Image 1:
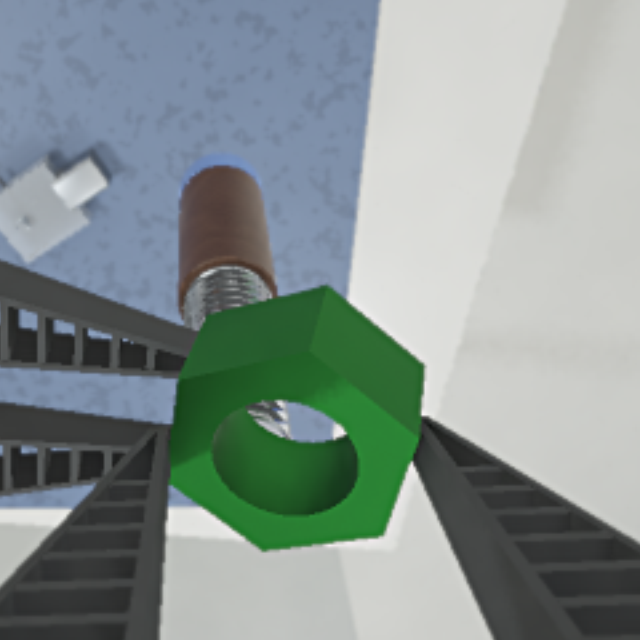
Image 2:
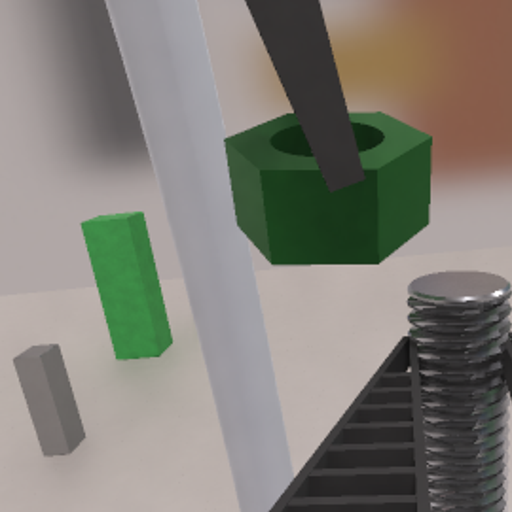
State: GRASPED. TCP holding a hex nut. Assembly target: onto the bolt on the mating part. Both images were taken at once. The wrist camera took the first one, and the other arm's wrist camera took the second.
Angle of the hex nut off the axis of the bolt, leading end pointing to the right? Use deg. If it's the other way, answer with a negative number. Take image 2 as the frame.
-2
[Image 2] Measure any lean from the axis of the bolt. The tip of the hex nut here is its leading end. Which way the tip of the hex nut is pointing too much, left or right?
It points too much to the left.
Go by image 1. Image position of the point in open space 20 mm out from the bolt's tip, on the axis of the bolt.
(243, 525)
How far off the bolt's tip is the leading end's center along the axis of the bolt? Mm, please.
13.0 mm
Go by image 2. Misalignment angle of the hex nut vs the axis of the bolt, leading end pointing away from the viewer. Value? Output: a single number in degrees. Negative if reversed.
14
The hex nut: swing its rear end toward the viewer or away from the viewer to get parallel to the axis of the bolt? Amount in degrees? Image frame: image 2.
14 degrees away
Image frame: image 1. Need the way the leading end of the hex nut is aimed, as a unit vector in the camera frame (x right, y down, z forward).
[0.25, -0.61, 0.75]
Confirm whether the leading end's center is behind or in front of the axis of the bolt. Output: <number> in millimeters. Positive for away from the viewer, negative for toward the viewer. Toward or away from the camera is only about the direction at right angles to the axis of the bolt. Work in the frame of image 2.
7.7
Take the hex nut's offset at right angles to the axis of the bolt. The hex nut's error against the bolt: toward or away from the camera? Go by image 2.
Away
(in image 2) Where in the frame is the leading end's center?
(332, 225)
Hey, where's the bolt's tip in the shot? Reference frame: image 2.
(458, 283)
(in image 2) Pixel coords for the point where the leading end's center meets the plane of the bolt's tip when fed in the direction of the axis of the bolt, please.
(336, 280)
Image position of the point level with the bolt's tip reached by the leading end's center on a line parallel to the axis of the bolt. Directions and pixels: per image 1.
(296, 349)
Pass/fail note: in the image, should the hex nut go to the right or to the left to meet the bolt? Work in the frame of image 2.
To the right
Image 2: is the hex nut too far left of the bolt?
yes
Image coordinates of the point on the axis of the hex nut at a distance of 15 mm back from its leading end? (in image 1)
(289, 440)
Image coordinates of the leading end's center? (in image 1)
(303, 389)
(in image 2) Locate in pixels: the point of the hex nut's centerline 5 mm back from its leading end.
(331, 205)
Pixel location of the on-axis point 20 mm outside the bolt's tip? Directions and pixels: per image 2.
(457, 193)
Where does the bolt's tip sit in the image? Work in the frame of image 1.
(238, 458)
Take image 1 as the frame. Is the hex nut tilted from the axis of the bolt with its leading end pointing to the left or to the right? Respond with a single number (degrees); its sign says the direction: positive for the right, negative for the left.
14
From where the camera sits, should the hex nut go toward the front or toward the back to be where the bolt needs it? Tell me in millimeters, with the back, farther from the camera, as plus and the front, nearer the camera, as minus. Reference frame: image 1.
+25.4 mm
